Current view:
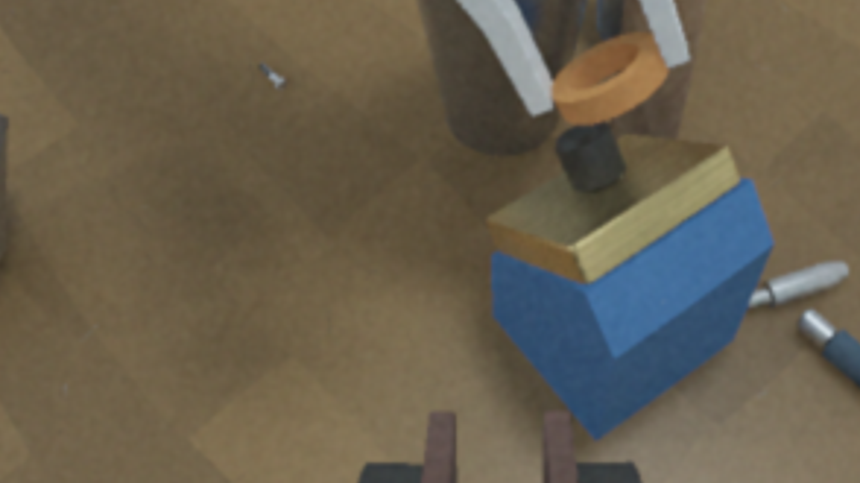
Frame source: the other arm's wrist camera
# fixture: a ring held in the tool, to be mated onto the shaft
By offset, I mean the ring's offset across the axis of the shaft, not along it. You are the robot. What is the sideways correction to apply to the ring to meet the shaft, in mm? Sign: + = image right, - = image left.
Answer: -14.2 mm
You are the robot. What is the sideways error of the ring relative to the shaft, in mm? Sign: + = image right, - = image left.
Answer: +14.2 mm
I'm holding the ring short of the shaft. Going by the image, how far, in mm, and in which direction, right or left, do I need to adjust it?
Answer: 14.2 mm, left
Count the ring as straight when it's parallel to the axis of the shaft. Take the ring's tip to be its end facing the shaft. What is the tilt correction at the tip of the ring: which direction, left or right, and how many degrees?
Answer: Left, 7°
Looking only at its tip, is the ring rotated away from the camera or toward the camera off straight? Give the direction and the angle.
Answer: Away from the camera, 9°
